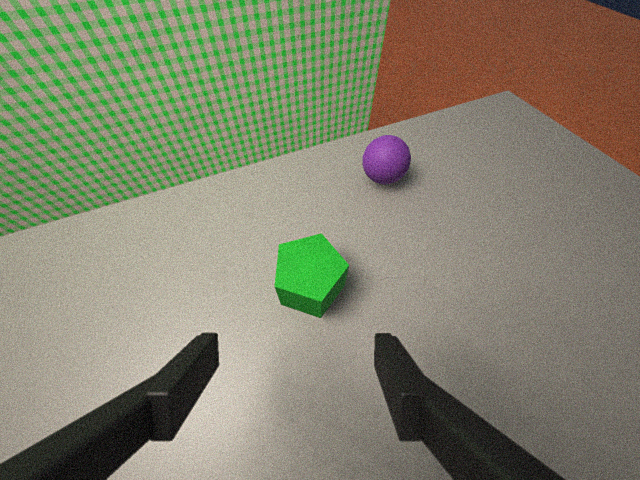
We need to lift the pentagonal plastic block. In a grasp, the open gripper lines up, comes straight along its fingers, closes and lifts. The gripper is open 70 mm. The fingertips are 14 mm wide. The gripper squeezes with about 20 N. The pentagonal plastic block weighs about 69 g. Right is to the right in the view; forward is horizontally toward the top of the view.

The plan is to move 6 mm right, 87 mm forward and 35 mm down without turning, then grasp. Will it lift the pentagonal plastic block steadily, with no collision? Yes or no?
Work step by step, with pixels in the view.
Open fingertips: (266, 233) and (361, 233)
Their height above the table: 47 mm
Way in: clear.
Between the pads: nothing. They close 6 mm short of it.
Answer: No

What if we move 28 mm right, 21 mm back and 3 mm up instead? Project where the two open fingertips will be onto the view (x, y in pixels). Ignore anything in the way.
(277, 403) and (451, 403)

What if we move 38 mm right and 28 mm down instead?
(305, 359) and (434, 359)

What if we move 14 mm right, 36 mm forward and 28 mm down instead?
(268, 296) and (382, 297)

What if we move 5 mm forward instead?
(221, 338) and (372, 338)

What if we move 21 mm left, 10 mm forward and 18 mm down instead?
(193, 335) and (325, 335)

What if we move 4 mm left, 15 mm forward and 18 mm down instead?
(228, 327) and (358, 327)

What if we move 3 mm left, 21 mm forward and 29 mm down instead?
(236, 321) and (356, 322)

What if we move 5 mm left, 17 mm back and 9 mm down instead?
(205, 394) and (363, 394)
